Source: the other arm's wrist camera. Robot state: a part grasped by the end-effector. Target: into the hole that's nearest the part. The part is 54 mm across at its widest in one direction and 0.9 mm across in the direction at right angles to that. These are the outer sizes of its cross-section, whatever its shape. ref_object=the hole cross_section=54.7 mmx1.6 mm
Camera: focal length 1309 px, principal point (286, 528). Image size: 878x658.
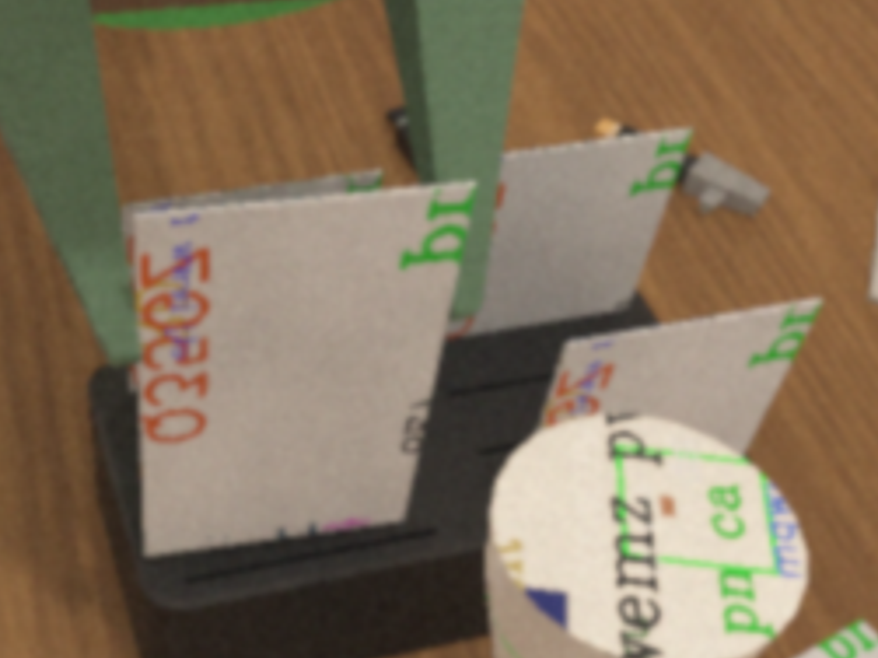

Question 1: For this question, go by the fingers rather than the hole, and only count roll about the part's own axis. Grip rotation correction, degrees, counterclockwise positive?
+2°

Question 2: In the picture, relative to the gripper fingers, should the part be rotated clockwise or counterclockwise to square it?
It should be rotated counterclockwise.

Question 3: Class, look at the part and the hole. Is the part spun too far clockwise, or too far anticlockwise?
clockwise

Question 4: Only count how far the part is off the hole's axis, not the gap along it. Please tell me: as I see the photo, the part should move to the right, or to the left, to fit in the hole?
To the right

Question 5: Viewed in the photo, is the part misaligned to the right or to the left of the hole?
Left
